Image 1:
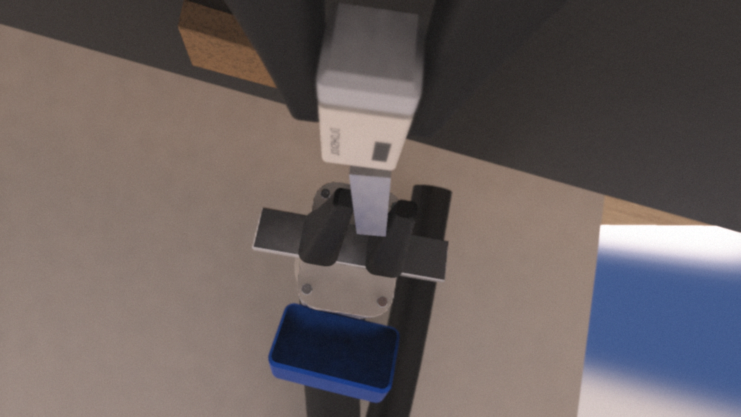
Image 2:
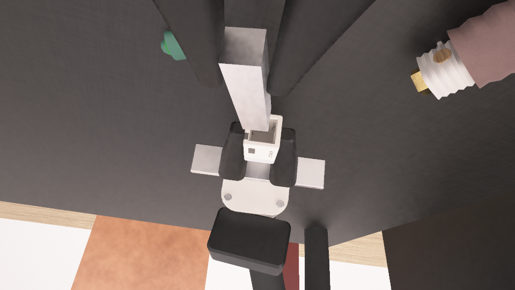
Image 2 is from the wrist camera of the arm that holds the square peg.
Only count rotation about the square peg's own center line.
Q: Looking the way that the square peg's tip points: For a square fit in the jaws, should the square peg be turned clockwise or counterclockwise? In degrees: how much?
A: 2 deg counterclockwise

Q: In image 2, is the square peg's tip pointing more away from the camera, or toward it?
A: Away

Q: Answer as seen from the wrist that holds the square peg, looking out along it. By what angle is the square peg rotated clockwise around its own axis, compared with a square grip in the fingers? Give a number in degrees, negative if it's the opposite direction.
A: 2
